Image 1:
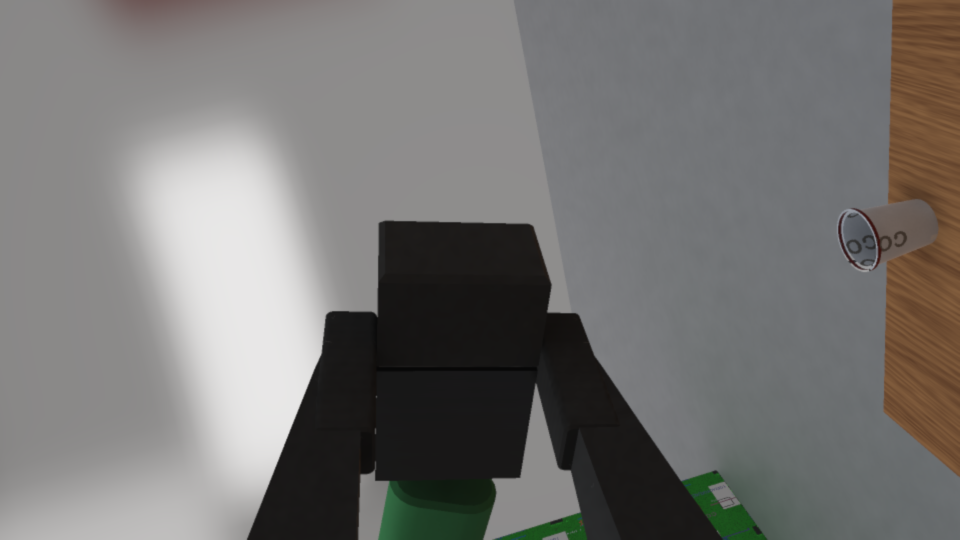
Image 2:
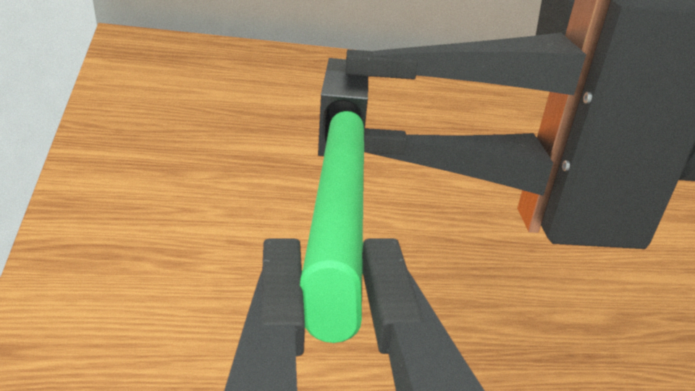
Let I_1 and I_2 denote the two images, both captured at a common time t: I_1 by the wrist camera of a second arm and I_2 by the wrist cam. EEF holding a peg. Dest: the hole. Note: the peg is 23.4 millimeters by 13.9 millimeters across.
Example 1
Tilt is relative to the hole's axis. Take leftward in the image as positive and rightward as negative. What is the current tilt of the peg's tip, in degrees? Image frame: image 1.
-6°
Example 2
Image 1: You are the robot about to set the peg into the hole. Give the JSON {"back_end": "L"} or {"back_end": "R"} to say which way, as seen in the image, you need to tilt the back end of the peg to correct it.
{"back_end": "R"}
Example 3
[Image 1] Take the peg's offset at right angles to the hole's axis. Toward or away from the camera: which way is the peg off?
Toward the camera
